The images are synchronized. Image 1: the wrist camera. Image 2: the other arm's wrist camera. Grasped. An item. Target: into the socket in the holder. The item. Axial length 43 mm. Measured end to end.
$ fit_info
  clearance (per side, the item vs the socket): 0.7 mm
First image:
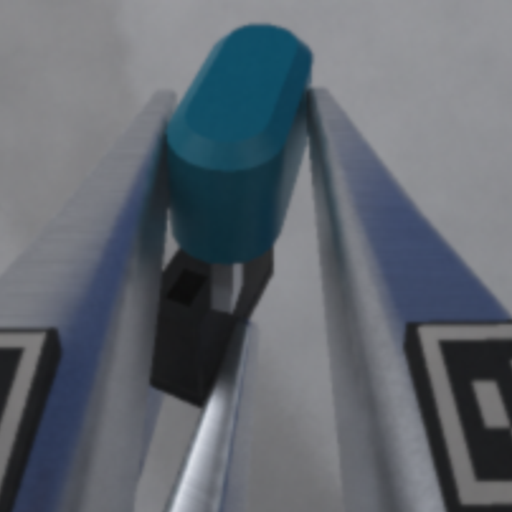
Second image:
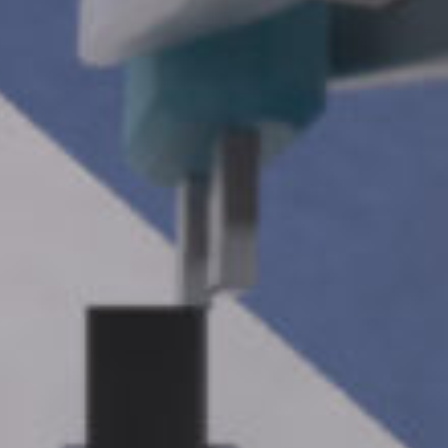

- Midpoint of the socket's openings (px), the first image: (212, 246)
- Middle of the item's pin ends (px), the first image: (242, 253)
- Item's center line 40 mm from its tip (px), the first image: (245, 90)
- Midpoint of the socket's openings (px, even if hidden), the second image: (149, 323)
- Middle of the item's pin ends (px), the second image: (210, 303)
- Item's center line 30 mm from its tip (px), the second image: (218, 60)
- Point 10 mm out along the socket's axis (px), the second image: (149, 241)
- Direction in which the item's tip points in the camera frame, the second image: [-0.04, 0.99, -0.14]
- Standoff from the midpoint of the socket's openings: 2.3 mm
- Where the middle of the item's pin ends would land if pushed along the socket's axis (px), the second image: (211, 322)
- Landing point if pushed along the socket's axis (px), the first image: (242, 261)
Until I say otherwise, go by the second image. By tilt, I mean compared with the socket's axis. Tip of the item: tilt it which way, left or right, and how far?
2° to the right
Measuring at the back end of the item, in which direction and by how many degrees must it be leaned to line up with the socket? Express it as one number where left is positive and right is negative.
+2°
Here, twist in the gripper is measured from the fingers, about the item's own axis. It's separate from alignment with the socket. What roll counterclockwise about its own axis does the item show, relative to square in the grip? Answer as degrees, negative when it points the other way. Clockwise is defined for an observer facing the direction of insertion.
-15
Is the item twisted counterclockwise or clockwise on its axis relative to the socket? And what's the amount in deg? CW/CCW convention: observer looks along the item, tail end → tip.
Counterclockwise, 10 degrees
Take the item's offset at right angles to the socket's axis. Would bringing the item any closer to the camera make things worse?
Yes
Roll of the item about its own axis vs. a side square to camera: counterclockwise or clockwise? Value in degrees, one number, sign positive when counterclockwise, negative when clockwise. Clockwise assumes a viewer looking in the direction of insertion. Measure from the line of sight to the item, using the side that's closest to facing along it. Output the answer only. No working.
+12
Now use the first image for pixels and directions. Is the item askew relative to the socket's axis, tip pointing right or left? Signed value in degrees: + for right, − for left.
-2
